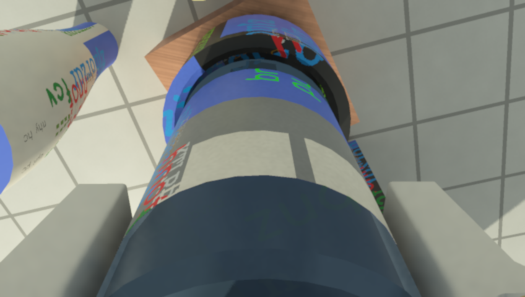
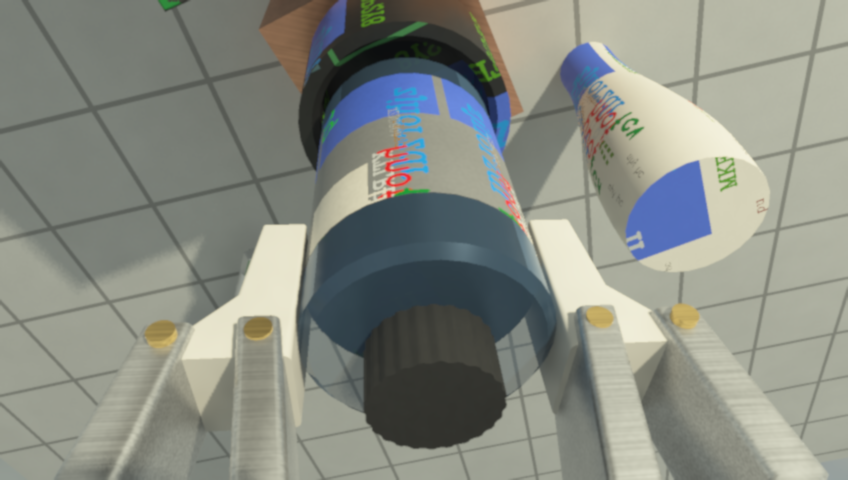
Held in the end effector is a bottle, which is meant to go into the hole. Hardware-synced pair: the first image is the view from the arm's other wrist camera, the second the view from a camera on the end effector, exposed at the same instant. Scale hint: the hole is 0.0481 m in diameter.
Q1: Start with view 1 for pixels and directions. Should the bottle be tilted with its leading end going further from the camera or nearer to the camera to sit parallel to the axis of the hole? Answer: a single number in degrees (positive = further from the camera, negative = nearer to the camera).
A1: 0
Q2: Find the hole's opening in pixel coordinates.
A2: (257, 129)
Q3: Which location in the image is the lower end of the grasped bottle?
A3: (257, 131)
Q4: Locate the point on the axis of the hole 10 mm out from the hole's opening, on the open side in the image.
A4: (257, 144)
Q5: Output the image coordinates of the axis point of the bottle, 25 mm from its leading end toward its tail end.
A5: (257, 174)
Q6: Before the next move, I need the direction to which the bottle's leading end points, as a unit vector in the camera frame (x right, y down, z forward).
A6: [-0.02, -0.46, 0.89]
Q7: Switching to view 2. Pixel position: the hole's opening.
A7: (405, 127)
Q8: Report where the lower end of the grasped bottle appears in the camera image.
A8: (406, 135)
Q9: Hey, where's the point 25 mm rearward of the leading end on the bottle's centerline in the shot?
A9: (411, 184)
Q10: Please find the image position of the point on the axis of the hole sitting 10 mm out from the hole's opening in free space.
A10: (408, 145)
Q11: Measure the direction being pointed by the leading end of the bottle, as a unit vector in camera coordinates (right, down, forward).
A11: [-0.08, -0.61, 0.78]
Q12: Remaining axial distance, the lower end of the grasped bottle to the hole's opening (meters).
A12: 0.0030 m
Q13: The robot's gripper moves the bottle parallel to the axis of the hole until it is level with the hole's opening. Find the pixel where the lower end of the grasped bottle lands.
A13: (405, 130)
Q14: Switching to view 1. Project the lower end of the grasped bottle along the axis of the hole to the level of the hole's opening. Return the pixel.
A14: (257, 127)
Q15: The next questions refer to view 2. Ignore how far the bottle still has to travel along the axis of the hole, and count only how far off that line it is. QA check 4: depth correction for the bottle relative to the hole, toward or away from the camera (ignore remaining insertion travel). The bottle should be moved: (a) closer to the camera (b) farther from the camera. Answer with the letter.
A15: a
